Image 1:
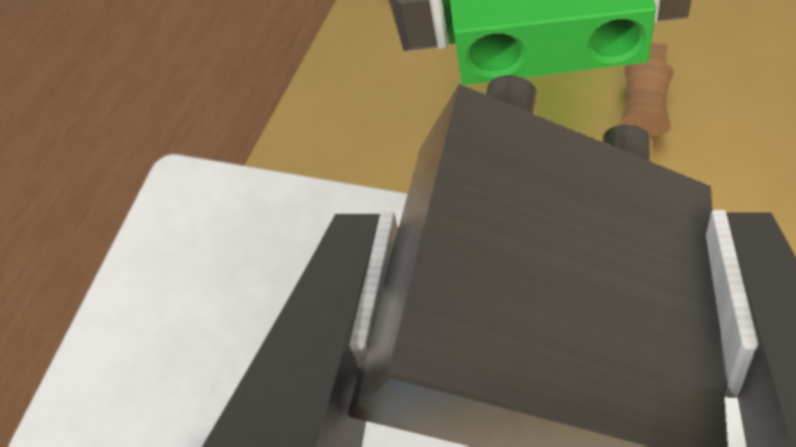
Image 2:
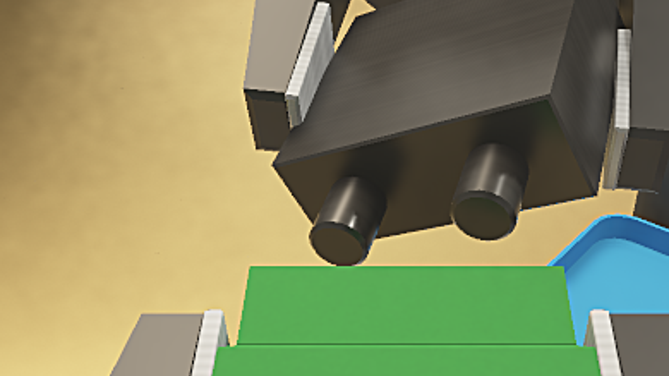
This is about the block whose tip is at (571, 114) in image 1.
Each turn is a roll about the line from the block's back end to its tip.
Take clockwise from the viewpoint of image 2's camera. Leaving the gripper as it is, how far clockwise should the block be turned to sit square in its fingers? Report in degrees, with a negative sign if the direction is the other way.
27

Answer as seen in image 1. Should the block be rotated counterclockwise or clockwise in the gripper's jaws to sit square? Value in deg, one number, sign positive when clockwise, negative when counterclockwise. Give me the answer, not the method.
-27

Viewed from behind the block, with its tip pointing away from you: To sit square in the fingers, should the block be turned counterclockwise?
Yes
